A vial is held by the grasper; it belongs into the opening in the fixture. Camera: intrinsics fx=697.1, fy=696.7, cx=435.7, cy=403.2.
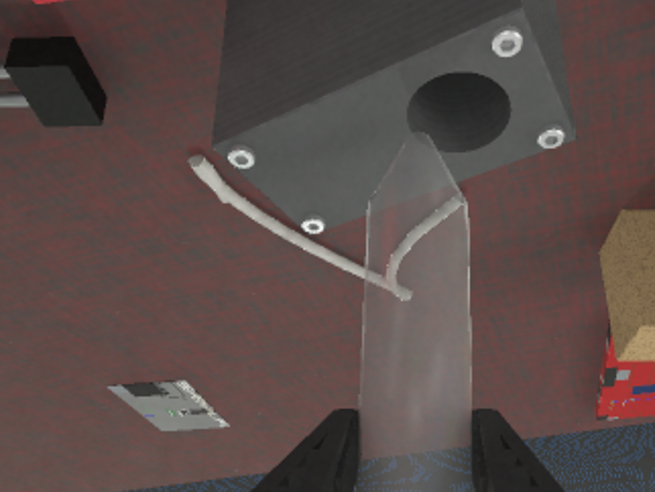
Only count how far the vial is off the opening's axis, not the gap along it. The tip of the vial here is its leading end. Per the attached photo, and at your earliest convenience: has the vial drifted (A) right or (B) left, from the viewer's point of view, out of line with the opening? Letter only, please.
B
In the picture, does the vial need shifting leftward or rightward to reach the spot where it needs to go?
It needs shifting rightward.
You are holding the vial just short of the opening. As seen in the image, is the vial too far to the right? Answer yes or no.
No
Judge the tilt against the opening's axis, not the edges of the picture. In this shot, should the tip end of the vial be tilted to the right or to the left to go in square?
It should be tilted to the left.
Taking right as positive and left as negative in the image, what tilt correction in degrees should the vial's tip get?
-2°
